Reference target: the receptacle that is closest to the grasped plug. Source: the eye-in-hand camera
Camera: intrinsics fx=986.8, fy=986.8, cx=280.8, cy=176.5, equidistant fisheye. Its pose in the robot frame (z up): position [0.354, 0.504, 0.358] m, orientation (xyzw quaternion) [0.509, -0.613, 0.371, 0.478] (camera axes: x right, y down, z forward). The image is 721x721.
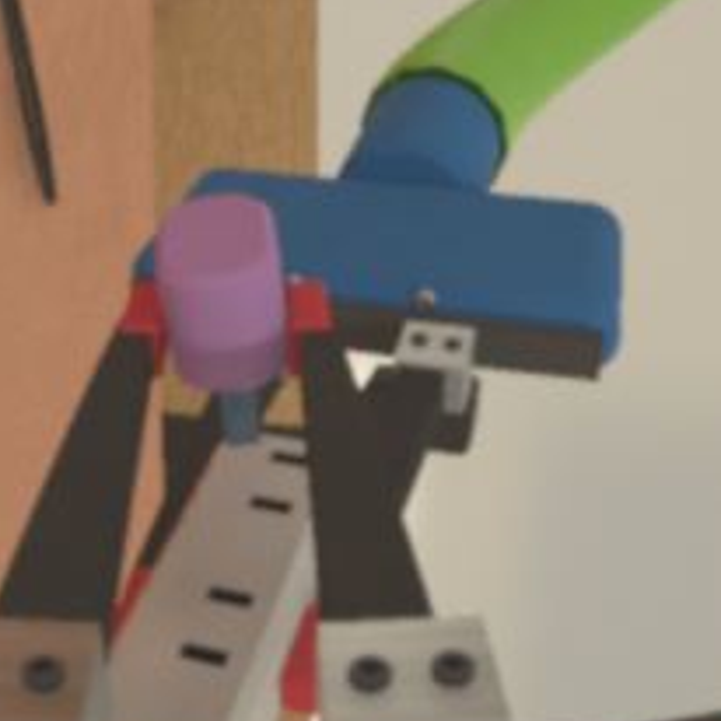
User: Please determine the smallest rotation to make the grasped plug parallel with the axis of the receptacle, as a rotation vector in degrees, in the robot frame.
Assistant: [1, -2, 1]
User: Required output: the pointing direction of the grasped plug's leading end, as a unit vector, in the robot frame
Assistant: [-0.97, -0.24, 0.00]
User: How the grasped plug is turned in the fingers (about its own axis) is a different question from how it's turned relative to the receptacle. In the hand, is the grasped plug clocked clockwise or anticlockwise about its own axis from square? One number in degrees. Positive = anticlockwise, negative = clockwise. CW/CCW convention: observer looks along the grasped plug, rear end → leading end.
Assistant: +4
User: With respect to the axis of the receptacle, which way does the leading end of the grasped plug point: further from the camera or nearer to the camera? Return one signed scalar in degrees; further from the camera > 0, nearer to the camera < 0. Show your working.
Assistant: If it were straight, the grasped plug would be seen about 48° from end-on
It's seen about 51° from end-on
Its rear end leans 51 - 48 = 3° further from the camera, so its leading end points nearer to the camera
Answer: -3
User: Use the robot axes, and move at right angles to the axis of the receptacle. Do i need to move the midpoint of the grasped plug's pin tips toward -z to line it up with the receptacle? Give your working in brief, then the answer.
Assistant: Move to the right ≈ 6.3 mm, along [0.05, -0.33, 0.94]
Move further from the camera ≈ -9.2 mm, along [0.27, -0.91, -0.33]
z: 6.3 × 0.94 + -9.2 × -0.33 = 9.0 mm
Answer: No
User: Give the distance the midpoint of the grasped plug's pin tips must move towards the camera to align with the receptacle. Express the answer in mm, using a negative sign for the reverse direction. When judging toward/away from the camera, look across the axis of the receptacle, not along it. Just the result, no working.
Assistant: +9.2
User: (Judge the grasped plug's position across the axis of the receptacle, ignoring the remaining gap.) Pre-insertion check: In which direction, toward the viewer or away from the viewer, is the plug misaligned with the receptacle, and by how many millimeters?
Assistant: Away from the viewer, 9.2 mm
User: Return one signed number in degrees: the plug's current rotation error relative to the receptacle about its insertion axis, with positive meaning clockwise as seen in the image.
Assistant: -23
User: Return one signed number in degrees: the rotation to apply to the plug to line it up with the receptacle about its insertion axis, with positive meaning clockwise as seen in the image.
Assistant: 23
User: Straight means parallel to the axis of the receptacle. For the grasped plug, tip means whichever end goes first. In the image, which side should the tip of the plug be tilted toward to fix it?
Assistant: Left
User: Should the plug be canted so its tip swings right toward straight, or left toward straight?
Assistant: Left
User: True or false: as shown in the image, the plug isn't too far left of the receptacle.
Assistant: False
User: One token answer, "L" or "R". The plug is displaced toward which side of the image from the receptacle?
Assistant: L
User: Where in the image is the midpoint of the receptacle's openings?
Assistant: (281, 481)
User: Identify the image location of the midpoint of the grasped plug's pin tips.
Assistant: (242, 423)
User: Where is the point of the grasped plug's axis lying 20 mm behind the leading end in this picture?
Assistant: (229, 338)
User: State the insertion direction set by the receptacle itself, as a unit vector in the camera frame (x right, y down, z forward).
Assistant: [0.06, 0.88, 0.46]
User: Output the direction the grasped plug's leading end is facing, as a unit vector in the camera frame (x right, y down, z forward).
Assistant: [0.09, 0.90, 0.43]
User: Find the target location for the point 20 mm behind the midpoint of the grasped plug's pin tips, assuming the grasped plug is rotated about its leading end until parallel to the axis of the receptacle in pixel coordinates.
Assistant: (233, 340)
